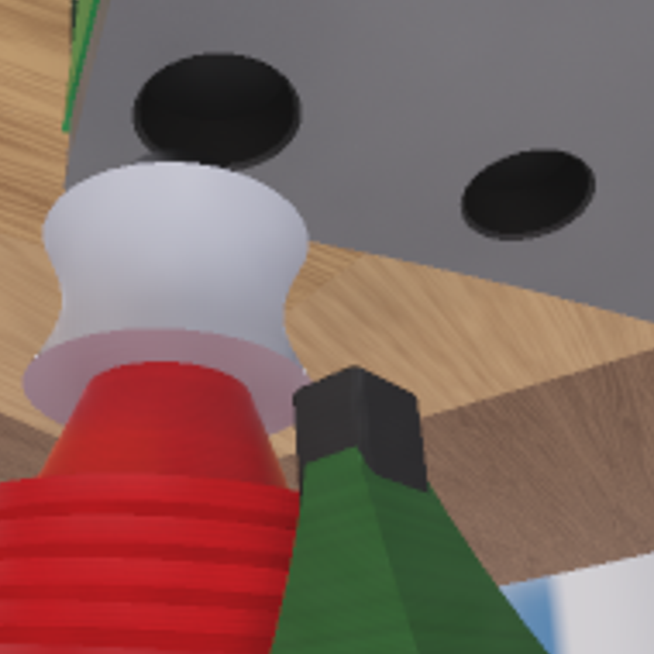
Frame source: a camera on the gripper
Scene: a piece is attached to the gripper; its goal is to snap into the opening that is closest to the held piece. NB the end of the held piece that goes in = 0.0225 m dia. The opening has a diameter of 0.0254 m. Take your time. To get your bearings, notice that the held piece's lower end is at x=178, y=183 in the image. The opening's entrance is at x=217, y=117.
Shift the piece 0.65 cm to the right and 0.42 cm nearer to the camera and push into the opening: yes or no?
No. Swing the piece's back end 2.5 degrees to the right and 2.6 degrees nearer to the camera, pivoting on its leading end. Then make that move, and push it straight in.

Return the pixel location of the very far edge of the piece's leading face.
x=180, y=215

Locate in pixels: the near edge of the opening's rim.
x=216, y=58

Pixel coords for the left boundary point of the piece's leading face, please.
x=124, y=183

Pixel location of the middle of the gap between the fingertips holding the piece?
x=161, y=471

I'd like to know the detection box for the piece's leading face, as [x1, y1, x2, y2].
[124, 148, 232, 215]

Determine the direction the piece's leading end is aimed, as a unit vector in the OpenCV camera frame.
[0.05, -0.93, 0.37]

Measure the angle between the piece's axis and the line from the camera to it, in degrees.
51.3 degrees

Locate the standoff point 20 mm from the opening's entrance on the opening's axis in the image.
x=222, y=211

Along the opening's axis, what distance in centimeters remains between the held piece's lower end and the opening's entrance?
1.06 cm

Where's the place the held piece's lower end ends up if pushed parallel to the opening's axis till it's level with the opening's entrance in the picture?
x=178, y=136
